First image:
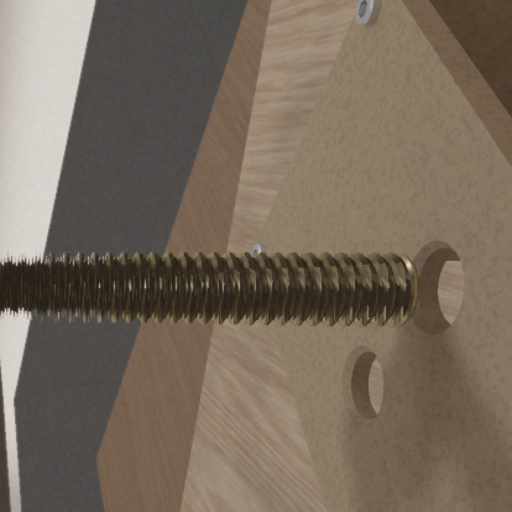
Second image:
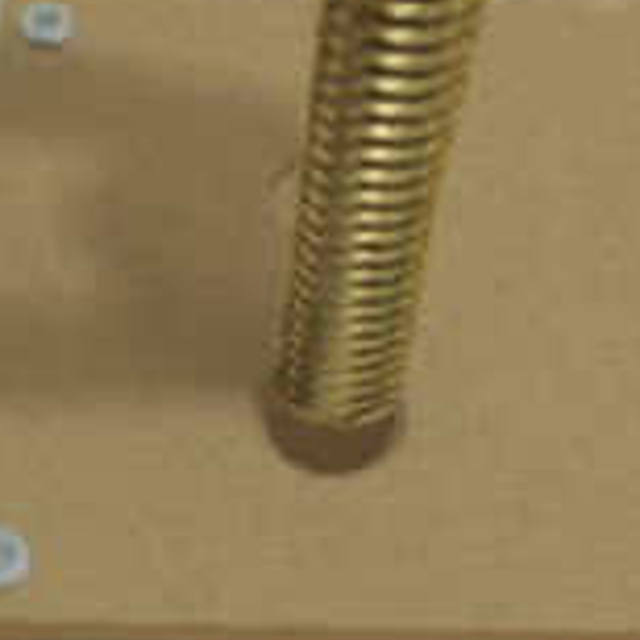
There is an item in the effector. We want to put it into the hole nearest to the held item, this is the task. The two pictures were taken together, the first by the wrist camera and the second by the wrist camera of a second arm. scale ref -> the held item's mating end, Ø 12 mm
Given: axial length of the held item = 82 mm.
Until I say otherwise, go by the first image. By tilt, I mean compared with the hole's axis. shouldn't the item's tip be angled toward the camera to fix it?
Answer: no
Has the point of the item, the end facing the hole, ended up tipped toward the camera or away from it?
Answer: Toward the camera
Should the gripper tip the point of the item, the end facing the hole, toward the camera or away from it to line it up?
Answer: Away from it
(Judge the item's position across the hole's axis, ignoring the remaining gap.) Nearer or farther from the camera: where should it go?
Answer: nearer
